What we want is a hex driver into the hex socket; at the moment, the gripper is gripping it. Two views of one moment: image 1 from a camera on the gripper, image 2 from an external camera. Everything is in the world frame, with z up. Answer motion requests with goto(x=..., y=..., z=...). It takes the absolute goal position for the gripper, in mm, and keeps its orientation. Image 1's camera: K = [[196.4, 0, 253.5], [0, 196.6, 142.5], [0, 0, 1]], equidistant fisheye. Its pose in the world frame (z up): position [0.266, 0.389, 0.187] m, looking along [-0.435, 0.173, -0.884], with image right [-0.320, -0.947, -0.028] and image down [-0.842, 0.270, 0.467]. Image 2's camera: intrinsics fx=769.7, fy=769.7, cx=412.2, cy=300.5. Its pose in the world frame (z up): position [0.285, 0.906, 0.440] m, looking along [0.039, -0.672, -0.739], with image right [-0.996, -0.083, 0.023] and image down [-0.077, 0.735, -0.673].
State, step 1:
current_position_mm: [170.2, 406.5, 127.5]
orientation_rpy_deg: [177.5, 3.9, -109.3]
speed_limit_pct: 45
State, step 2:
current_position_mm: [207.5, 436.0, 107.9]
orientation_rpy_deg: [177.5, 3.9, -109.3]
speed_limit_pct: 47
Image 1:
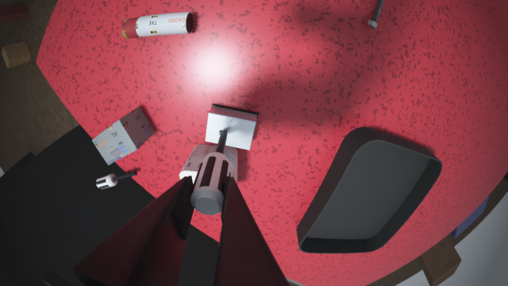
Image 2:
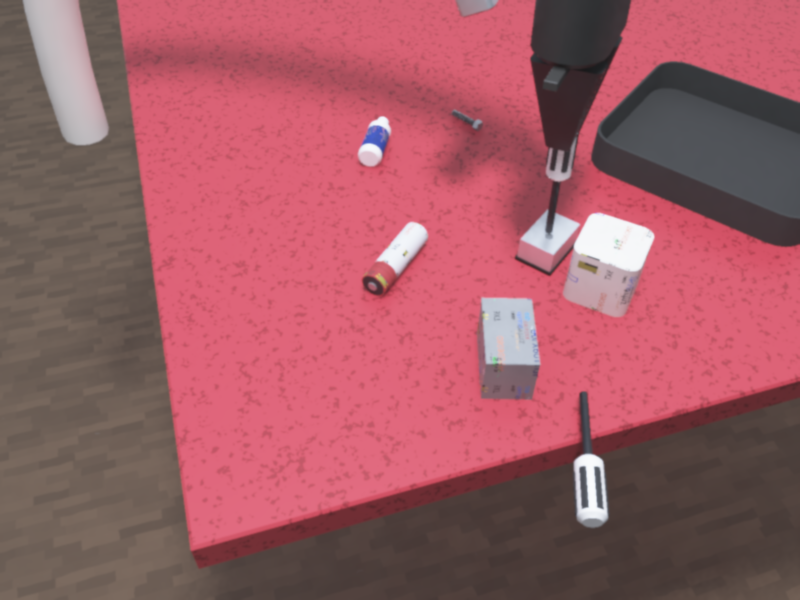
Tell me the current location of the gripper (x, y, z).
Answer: [207.5, 436.0, 107.9]
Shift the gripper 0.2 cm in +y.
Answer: goto(x=207.5, y=438.0, z=107.9)
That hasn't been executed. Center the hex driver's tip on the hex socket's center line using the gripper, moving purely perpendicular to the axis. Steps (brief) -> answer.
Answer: Now at [207.5, 436.0, 107.9]
Move by [-0.9, 2.9, 0.0]
x: 207.5 - 0.9 = 206.6
y: 436.0 + 2.9 = 438.9
z: 107.9 + 0.0 = 107.9
Answer: goto(x=206.6, y=438.9, z=107.9)
